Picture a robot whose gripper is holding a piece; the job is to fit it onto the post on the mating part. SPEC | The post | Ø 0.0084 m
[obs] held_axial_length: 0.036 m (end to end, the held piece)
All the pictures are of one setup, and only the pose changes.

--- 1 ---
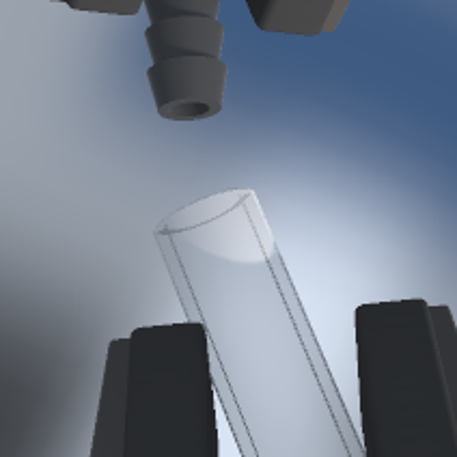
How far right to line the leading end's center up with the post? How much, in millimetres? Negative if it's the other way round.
-0.7

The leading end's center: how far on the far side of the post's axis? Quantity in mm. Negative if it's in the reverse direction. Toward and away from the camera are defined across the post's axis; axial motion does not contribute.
11.7
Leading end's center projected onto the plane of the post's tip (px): (198, 146)
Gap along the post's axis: 7.4 mm

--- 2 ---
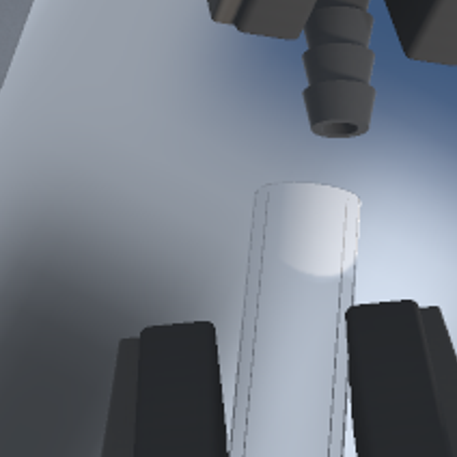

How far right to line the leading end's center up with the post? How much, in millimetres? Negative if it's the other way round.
3.7

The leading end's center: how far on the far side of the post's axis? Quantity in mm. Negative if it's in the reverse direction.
-1.3
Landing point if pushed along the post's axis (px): (306, 125)
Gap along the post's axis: 8.1 mm
